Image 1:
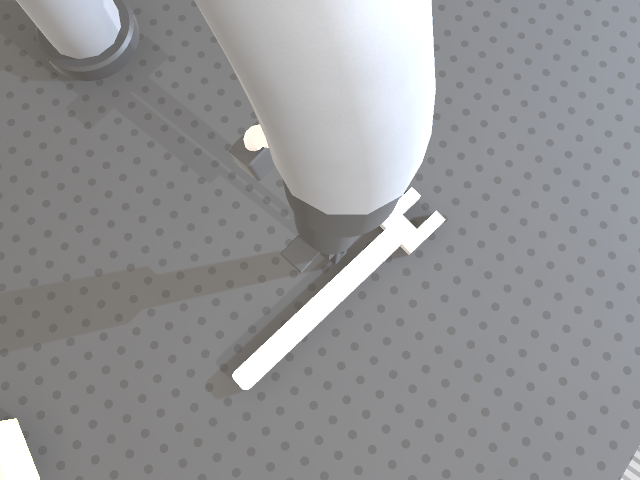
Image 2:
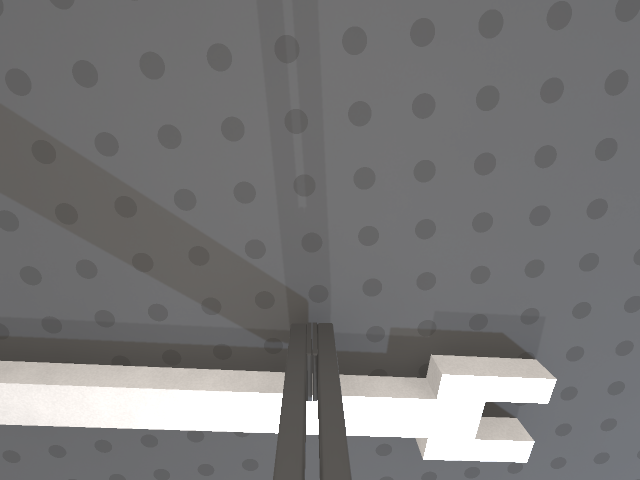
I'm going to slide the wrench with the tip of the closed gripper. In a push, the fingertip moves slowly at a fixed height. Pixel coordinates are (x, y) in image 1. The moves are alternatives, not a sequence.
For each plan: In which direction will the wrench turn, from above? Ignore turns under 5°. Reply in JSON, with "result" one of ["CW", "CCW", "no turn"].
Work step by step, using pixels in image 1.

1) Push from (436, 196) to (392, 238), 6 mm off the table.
Center of mass: (345, 282)
The line of the push goes through the center of mass.
That leaves almost no lever to turn it.
Answer: {"result": "no turn"}

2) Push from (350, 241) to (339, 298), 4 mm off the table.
Center of mass: (345, 282)
Looking along the push, its line passes 2 mm right of the center of mass.
That leaves almost no lever to turn it.
Answer: {"result": "no turn"}

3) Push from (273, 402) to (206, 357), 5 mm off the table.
Center of mass: (345, 282)
Looking along the push, its line passes 114 mm left of the center of mass.
Pushing on the left turns it clockwise.
Answer: {"result": "CW"}

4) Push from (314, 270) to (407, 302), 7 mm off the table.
Center of mass: (345, 282)
Looking along the push, its line passes 2 mm left of the center of mass.
That leaves almost no lever to turn it.
Answer: {"result": "no turn"}
